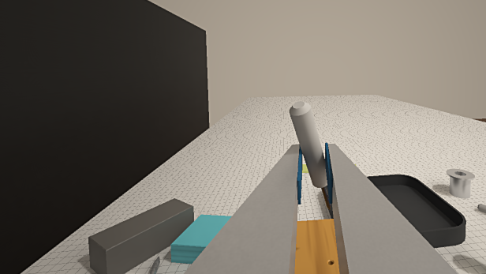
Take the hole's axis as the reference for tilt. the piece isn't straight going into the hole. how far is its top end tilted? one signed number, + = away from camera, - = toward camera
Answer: -26°

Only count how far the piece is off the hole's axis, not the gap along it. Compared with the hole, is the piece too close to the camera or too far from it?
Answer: Too far

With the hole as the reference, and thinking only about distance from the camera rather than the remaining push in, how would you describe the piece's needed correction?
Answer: Closer to the camera

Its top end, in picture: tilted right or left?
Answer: left

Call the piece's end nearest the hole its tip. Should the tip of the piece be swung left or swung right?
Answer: It should be swung left.

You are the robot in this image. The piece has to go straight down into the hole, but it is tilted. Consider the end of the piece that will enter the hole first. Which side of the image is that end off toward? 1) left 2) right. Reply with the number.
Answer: 2
